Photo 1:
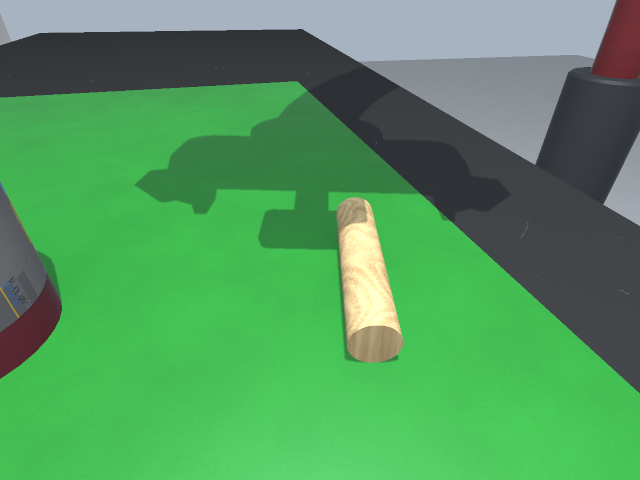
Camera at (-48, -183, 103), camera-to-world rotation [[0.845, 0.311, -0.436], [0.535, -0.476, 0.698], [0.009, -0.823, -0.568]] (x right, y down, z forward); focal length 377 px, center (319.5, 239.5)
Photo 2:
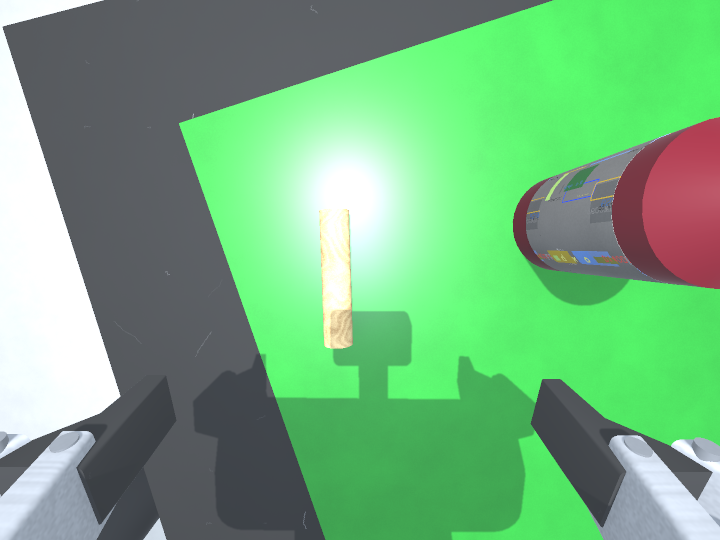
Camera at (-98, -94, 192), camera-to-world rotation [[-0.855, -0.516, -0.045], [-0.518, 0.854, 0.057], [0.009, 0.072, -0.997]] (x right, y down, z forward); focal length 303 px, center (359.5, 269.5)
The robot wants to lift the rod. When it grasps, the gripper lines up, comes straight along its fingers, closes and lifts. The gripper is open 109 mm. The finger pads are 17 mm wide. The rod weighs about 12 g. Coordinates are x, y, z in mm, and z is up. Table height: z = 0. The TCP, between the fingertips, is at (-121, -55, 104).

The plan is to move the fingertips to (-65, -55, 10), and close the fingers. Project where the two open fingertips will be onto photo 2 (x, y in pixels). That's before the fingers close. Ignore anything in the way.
(185, 274) and (366, 276)

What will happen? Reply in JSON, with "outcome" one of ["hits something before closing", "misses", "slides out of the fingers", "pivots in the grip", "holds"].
{"outcome": "holds"}
